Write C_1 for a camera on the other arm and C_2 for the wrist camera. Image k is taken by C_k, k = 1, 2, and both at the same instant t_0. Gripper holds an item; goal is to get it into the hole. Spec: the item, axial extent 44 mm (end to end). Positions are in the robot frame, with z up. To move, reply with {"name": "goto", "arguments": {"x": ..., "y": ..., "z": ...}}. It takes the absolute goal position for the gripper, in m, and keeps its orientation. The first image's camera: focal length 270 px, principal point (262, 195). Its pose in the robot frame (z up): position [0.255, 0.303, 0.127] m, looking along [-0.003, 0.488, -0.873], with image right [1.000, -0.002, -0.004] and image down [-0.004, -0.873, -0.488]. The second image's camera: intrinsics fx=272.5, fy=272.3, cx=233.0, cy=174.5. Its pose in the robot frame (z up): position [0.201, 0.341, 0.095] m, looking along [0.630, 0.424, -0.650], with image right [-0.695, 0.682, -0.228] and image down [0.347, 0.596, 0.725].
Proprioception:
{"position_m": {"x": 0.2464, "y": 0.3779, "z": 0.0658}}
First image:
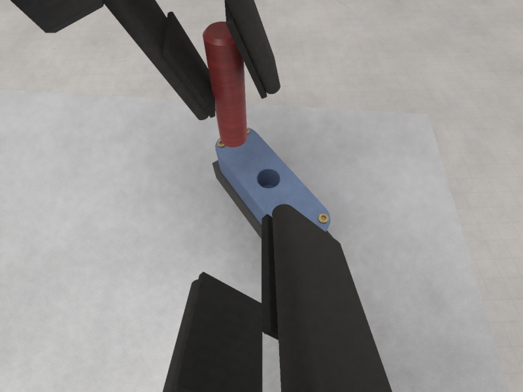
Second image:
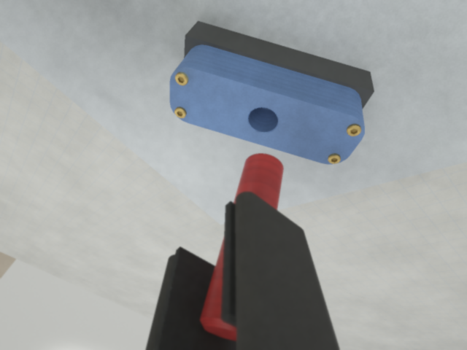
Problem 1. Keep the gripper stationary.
{"name": "goto", "arguments": {"x": 0.2464, "y": 0.3779, "z": 0.0658}}
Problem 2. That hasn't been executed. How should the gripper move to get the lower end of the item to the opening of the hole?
{"name": "goto", "arguments": {"x": 0.2616, "y": 0.3851, "z": 0.0244}}
